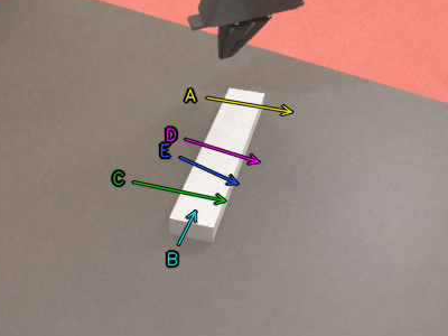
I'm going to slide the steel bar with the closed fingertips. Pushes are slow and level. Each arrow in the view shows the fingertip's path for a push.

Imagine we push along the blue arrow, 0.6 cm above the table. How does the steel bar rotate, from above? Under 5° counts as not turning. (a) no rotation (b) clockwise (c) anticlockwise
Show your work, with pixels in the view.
The push goes from (179, 157) to (236, 183).
In the view, it goes mostly right.
The center of mass is at (222, 155).
The push's line passes below the center of mass.
Pushing right, below the center of mass, turns it counterclockwise.
Answer: c
